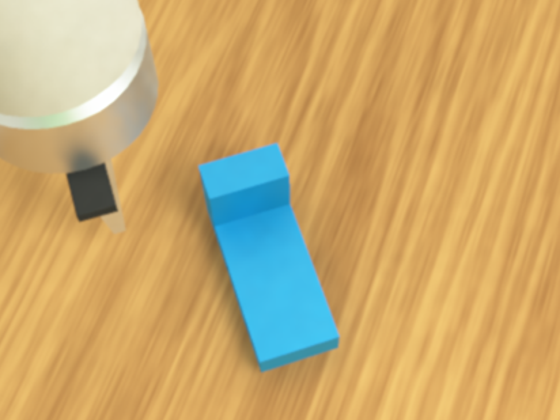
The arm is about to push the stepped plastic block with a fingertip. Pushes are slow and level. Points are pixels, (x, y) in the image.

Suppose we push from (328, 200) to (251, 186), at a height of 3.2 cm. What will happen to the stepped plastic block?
It slides, and turns counterclockwise by about 25° (seen from above).
